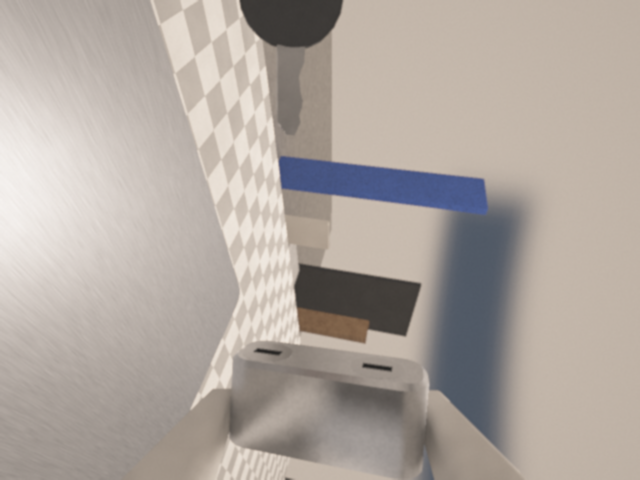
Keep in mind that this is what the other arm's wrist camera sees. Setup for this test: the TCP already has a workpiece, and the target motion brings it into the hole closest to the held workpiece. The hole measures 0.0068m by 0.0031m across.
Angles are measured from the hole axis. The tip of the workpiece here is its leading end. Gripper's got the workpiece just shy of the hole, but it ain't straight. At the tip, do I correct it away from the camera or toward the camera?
Toward
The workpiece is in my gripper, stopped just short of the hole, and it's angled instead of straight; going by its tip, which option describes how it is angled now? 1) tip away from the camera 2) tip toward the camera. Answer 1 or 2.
1
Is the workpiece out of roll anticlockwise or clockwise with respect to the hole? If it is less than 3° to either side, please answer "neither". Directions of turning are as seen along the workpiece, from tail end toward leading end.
Anticlockwise
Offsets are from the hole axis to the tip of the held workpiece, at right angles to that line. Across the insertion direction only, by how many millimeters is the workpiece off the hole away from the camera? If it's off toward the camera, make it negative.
+2.8 mm
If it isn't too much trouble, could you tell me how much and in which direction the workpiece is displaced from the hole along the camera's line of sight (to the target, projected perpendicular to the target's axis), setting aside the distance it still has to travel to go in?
2.8 mm away from the camera
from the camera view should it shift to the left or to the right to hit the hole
to the left
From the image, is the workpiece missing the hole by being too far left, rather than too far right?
No
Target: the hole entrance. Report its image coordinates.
(267, 351)
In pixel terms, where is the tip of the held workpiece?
(290, 134)
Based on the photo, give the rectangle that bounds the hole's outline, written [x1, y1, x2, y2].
[252, 348, 283, 356]
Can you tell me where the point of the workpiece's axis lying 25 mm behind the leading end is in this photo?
(290, 18)
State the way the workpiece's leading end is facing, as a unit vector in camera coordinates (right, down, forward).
[-0.03, 0.95, 0.32]
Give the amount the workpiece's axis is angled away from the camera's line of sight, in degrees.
87°
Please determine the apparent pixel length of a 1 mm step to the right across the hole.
4.1
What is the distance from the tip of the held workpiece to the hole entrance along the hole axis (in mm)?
53.5 mm
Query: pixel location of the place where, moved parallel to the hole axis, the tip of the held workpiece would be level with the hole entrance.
(279, 348)
